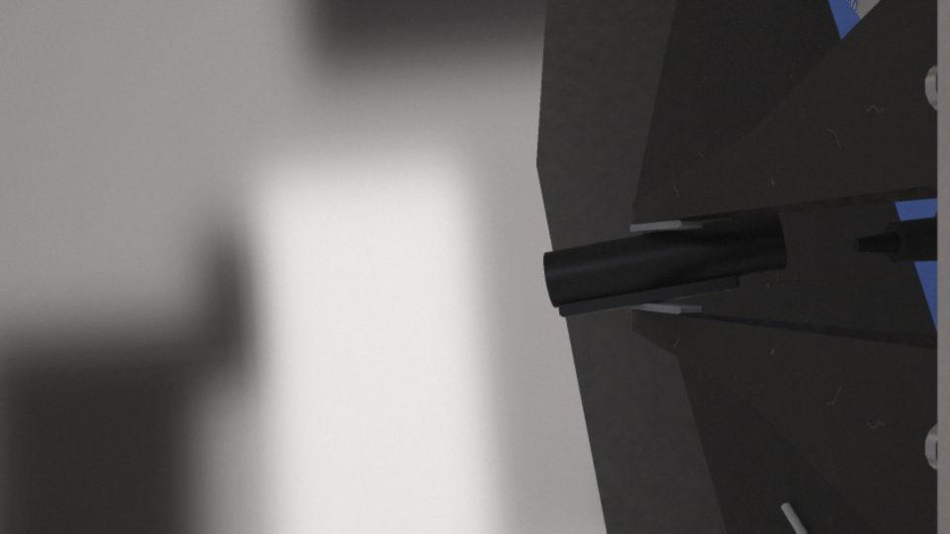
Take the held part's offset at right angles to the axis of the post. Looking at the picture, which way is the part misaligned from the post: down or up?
Up

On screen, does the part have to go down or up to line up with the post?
Down

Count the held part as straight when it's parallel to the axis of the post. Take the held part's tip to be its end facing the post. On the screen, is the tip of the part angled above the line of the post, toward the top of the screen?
Yes

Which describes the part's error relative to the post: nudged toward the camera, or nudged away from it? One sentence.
It's nudged away from the camera.

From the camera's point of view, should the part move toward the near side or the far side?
Toward the near side.

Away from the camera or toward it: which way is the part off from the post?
away

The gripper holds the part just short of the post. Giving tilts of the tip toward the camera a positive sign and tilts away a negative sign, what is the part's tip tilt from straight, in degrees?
+17°

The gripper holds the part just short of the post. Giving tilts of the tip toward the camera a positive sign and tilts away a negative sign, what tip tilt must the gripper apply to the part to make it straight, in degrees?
-17°

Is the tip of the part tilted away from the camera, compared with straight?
No
